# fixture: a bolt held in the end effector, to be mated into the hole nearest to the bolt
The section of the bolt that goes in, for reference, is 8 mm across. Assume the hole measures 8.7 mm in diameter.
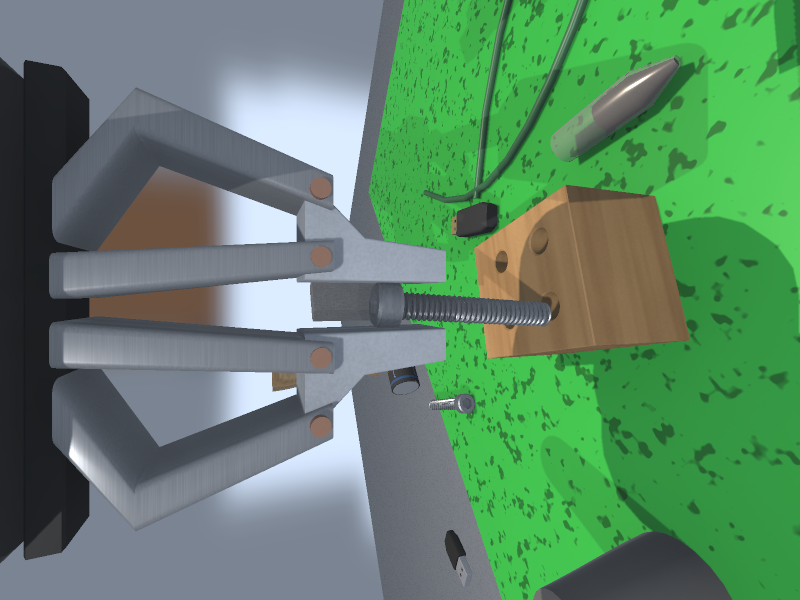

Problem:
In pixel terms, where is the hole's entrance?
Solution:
(548, 305)

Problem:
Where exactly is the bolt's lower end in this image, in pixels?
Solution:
(543, 314)

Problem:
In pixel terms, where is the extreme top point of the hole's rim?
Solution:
(548, 292)

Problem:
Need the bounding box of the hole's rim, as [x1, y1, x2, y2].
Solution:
[539, 292, 558, 319]

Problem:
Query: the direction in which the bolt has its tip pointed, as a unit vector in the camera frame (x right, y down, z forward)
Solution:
[0.94, 0.07, 0.32]

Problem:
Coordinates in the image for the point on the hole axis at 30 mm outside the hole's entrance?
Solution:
(466, 306)

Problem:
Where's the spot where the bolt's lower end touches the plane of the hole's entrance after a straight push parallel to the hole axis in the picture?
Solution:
(548, 314)

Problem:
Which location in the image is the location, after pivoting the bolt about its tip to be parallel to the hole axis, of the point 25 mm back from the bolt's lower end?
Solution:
(475, 315)

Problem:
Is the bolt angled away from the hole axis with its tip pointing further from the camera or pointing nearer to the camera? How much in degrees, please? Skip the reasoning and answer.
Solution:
0 degrees
